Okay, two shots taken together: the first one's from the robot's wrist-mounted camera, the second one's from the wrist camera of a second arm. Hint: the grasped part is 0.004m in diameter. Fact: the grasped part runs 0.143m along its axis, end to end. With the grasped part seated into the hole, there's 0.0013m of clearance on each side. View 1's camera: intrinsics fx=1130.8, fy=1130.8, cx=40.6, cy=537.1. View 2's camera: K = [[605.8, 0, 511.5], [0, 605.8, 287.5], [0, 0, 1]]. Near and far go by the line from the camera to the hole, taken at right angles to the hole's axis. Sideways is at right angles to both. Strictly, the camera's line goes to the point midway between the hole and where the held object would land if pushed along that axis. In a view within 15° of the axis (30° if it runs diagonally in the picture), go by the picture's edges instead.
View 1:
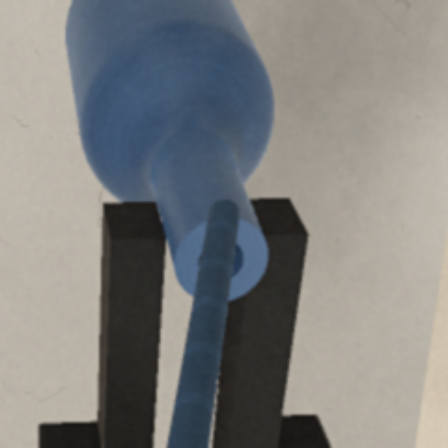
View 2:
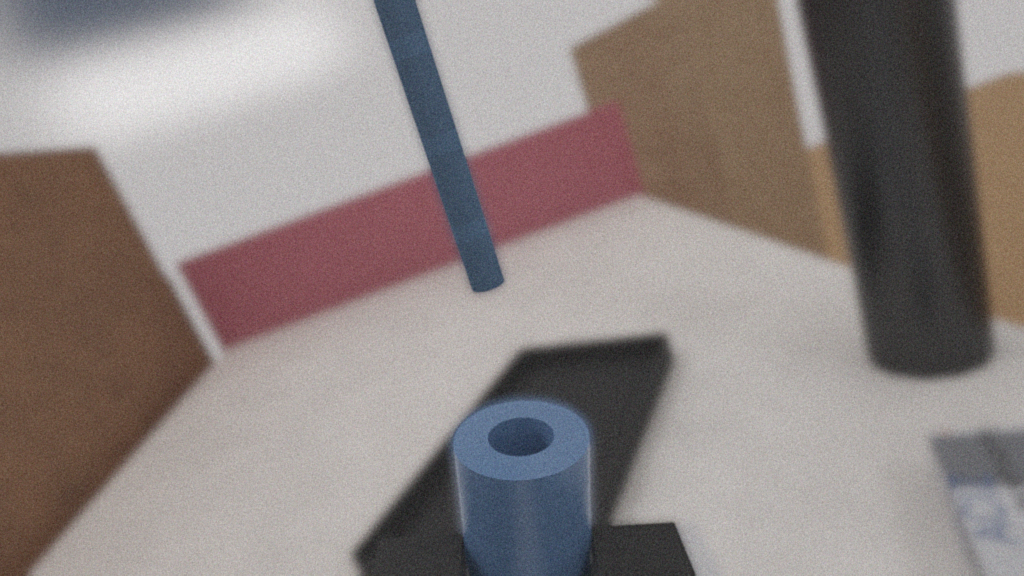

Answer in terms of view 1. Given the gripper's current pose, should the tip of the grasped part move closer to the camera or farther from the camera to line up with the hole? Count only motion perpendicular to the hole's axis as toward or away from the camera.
Farther
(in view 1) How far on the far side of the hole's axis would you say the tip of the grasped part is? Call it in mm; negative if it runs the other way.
-13
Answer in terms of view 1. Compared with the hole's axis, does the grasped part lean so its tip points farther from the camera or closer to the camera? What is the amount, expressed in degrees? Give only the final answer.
Farther, 5°
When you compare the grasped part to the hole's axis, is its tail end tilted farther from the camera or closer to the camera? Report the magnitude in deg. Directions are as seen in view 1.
Closer, 5°
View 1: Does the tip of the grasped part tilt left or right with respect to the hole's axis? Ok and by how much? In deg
Right, 12°
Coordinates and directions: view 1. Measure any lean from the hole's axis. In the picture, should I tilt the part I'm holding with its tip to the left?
Yes
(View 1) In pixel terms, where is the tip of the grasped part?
(224, 214)
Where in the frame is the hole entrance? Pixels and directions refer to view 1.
(221, 261)
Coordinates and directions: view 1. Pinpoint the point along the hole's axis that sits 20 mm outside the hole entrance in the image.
(244, 335)
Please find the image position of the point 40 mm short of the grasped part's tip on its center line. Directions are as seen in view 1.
(197, 385)
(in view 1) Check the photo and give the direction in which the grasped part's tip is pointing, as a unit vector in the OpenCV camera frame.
[0.19, -0.66, 0.73]
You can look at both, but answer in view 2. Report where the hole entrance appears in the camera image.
(520, 435)
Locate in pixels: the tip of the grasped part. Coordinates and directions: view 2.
(488, 285)
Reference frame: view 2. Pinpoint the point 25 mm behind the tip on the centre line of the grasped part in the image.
(413, 58)
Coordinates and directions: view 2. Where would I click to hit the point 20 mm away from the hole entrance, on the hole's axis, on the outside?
(508, 242)
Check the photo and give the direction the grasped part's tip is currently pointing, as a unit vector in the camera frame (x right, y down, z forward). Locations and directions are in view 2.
[0.28, 0.90, 0.34]
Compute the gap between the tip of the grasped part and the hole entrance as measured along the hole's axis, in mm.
11 mm
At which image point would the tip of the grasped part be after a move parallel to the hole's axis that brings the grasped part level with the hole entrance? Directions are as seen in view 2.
(495, 374)
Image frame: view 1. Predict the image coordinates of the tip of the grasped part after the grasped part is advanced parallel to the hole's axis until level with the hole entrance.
(211, 176)
